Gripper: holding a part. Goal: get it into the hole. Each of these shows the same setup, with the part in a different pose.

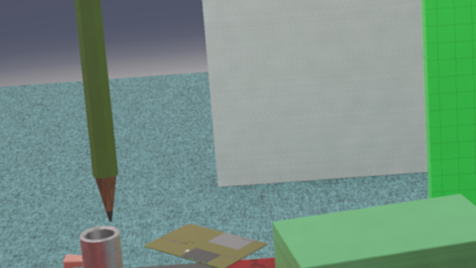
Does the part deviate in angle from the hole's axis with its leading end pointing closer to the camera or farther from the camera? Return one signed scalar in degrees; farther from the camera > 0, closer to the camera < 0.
-7.5
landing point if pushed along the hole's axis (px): [112, 241]
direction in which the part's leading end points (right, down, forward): [0.09, 0.99, 0.08]

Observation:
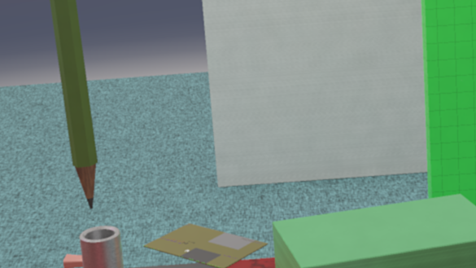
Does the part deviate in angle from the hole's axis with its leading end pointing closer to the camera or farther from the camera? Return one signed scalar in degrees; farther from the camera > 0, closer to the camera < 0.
-3.2
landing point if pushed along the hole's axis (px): [94, 235]
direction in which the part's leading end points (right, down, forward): [0.10, 0.98, 0.16]
